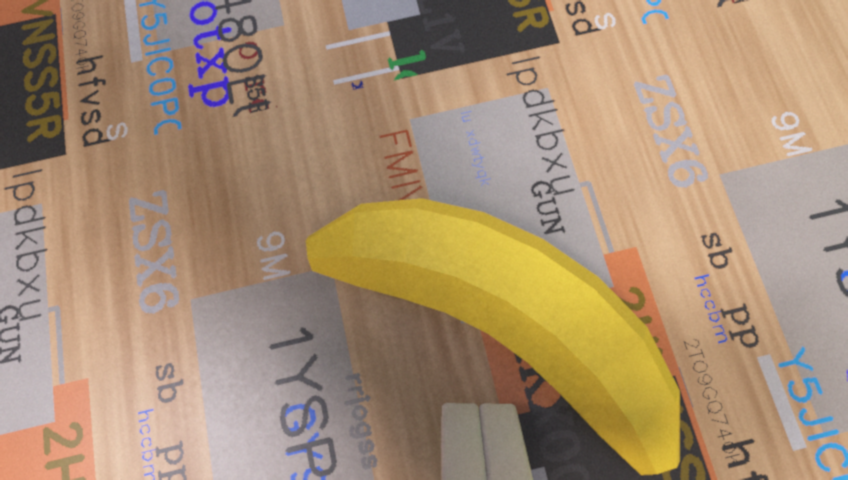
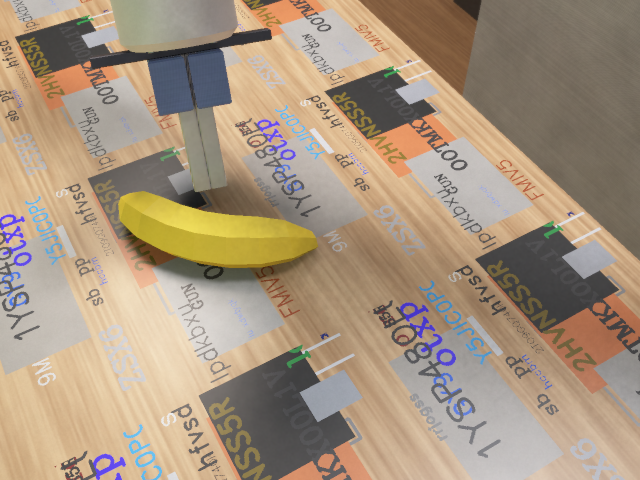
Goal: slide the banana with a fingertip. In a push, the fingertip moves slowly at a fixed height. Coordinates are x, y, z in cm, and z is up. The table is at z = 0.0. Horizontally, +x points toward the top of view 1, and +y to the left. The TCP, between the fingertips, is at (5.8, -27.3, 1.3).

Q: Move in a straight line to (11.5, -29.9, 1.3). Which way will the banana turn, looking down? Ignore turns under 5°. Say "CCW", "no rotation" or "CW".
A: CCW

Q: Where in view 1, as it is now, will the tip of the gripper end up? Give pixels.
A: (563, 235)

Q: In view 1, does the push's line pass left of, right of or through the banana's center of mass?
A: Right of it
